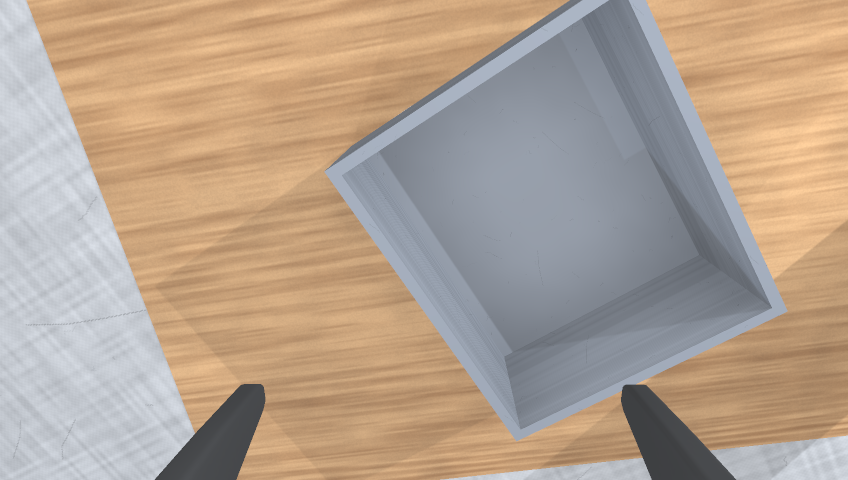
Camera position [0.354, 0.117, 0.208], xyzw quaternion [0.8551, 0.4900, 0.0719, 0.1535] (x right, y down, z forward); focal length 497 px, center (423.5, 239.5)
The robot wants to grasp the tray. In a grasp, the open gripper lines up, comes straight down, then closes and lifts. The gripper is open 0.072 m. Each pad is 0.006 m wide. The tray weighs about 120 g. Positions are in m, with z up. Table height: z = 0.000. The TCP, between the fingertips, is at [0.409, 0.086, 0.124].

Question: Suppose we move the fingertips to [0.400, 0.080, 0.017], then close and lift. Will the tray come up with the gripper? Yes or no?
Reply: Yes
